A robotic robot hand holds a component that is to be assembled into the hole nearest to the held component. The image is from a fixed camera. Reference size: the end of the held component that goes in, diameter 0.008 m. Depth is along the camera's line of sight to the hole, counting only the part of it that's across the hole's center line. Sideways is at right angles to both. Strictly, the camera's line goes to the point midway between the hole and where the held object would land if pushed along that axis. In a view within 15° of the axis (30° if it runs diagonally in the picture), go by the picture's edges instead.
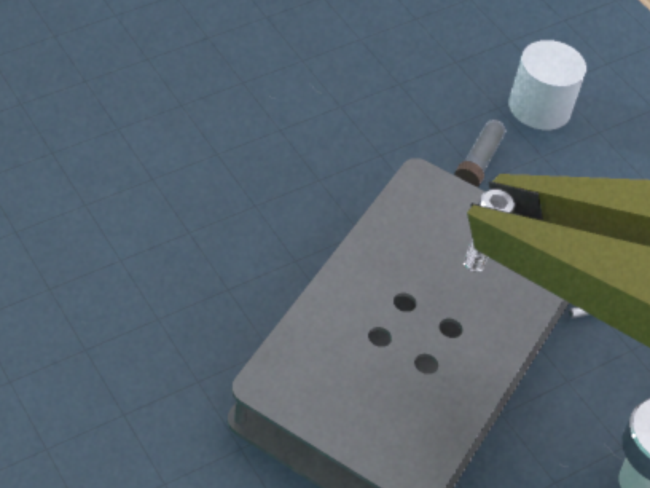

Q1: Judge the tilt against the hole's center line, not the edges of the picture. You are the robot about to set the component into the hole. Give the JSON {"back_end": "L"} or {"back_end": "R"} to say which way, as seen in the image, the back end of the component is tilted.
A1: {"back_end": "R"}

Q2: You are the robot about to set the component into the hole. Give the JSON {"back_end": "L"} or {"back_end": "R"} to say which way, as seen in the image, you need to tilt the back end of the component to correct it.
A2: {"back_end": "L"}
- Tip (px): (473, 263)
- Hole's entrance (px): (450, 328)
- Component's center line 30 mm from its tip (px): (493, 215)
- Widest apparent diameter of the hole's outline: 24 px
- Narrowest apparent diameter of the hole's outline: 19 px
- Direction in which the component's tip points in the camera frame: [-0.08, 0.69, 0.72]
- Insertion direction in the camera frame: [-0.04, 0.71, 0.70]
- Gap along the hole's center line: 42.8 mm
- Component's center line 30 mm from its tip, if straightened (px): (489, 213)
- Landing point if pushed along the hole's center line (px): (453, 329)
